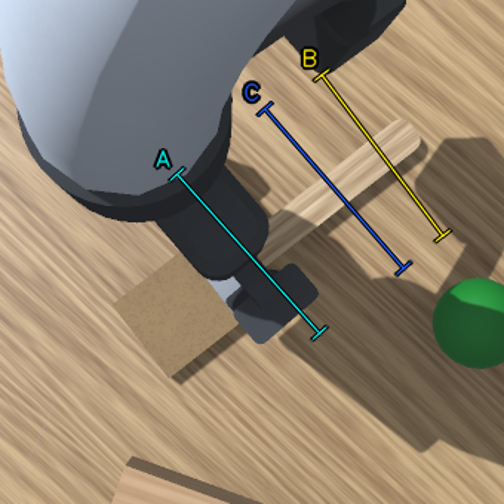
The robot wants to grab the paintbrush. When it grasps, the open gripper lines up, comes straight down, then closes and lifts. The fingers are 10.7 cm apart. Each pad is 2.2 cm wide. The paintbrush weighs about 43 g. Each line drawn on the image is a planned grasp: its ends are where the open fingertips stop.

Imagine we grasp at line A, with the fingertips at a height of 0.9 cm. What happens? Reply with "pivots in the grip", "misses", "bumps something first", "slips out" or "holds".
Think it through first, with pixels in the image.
Open fingertips: (177, 174) and (319, 333)
Way in: clear.
The fingers overlap it by 0.4 cm from their tips.
Width at the pads: 4.6 cm
Once gripped, the pads press on it head-on.
Weight: about 43 g
Center of mass: (250, 256), 0.2 cm horizontally from the middle of where it's gripped
The pads can hold that.
Answer: holds
